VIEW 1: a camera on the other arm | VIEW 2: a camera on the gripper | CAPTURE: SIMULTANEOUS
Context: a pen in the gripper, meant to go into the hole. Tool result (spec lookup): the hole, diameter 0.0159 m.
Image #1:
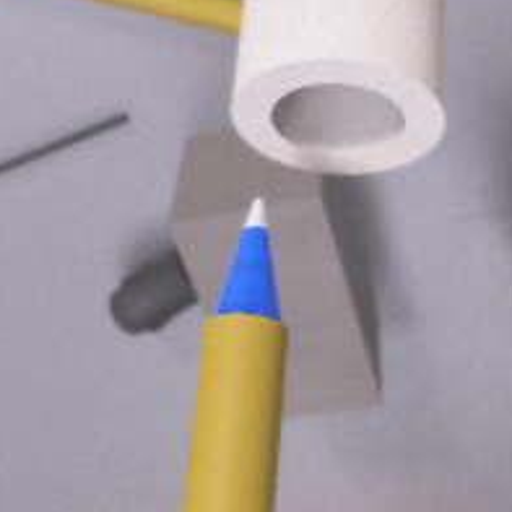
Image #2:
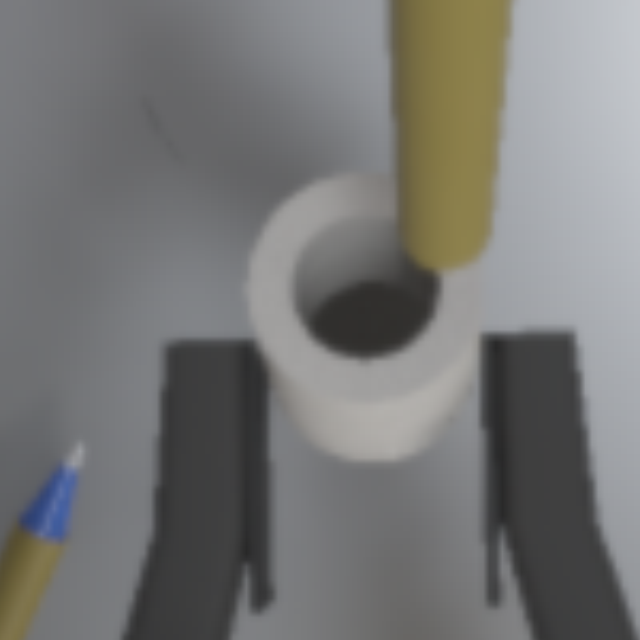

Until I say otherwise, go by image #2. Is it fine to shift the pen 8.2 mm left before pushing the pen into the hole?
Yes. It's already straight, so go ahead.

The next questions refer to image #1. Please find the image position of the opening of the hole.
(337, 121)

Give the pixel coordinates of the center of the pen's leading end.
(259, 200)

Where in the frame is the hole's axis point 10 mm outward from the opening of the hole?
(332, 196)

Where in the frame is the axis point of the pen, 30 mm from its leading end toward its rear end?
(232, 466)

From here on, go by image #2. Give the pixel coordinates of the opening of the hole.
(365, 286)

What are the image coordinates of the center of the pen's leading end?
(444, 263)

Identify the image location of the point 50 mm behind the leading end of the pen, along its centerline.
(447, 118)

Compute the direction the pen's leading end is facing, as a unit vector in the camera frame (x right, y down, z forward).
[0.02, 0.22, 0.98]

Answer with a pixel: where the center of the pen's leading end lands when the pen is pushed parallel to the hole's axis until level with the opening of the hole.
(443, 288)

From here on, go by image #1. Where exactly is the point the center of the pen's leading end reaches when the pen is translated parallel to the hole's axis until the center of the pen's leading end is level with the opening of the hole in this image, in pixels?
(268, 116)
